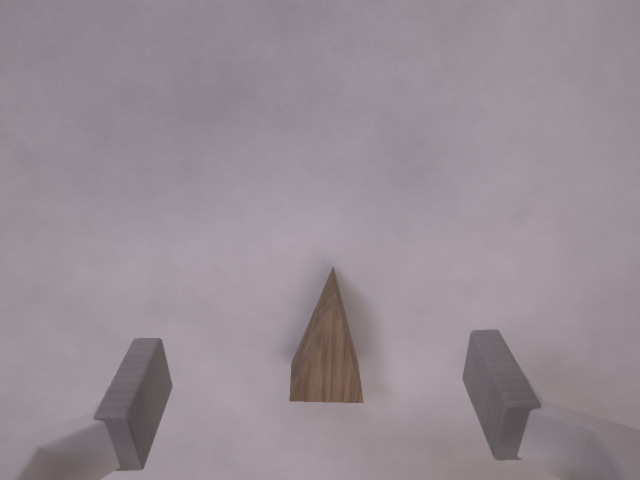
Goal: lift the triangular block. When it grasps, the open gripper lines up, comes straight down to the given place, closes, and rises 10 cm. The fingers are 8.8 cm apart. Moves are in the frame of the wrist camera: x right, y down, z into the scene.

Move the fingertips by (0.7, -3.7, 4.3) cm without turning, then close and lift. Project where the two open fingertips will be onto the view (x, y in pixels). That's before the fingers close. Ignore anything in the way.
(223, 237) and (448, 232)

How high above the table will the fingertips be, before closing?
0.5 cm

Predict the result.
The fingers miss it, and close on air.

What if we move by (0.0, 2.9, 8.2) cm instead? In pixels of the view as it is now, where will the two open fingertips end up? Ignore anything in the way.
(225, 378) and (410, 373)

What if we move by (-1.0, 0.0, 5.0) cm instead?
(184, 329) and (401, 324)
